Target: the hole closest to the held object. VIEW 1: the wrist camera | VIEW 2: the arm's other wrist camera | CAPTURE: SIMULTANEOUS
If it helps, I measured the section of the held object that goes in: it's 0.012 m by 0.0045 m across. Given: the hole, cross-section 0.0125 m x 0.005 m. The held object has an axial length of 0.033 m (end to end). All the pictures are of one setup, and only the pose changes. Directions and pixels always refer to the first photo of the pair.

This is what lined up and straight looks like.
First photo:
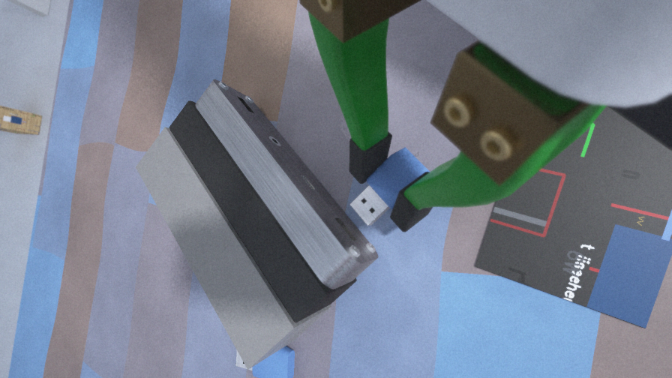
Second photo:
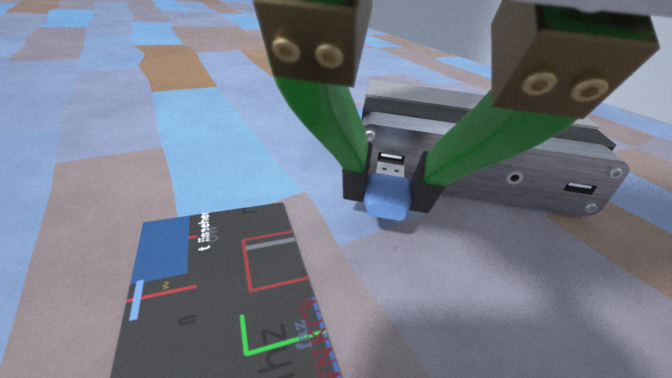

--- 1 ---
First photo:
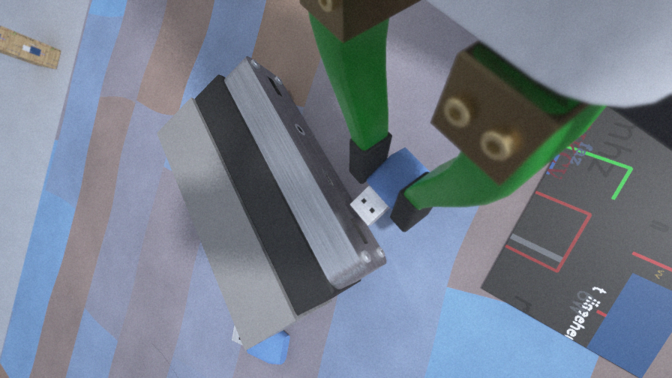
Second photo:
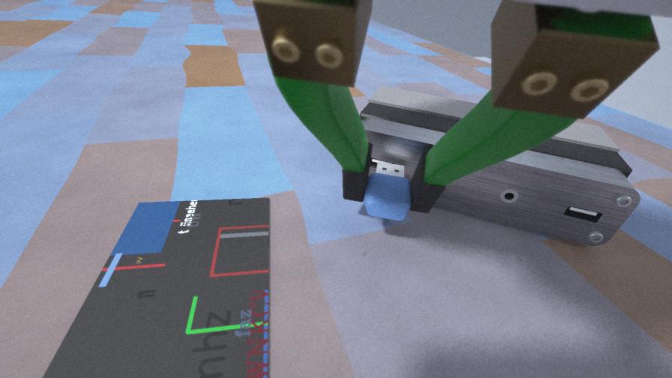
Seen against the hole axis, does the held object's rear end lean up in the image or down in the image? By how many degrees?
9° up
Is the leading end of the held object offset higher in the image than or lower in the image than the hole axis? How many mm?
5.3 mm higher
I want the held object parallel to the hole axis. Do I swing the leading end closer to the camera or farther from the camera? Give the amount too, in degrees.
2° farther
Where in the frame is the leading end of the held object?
[360, 215]
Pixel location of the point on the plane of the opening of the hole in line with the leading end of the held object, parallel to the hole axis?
[351, 221]
